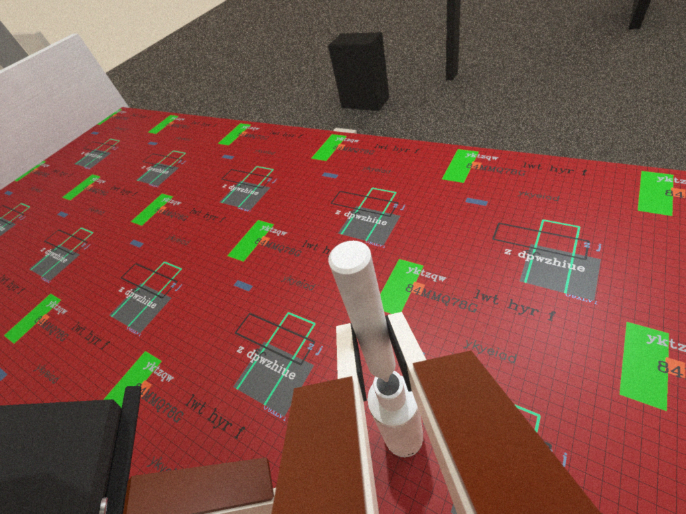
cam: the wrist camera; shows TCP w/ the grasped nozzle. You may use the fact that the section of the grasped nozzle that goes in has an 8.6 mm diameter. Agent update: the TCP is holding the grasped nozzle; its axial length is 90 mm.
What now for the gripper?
It's lined up and straight, so guide it straight in.

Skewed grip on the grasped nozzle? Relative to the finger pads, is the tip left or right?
right

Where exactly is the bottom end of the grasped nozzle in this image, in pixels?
(386, 380)

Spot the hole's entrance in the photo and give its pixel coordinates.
(387, 383)

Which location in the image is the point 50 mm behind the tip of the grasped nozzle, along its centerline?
(370, 327)

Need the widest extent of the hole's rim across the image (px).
23 px

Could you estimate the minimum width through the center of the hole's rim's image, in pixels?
23 px

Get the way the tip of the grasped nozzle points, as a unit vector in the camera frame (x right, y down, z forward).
[0.20, 0.63, 0.75]

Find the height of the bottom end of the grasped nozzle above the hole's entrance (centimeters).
0.40 cm

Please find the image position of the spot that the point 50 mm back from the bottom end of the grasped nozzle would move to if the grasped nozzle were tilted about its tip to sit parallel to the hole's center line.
(370, 327)

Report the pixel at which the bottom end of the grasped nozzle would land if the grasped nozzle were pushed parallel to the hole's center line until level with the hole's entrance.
(387, 383)

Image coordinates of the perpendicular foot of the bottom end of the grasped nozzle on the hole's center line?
(387, 380)
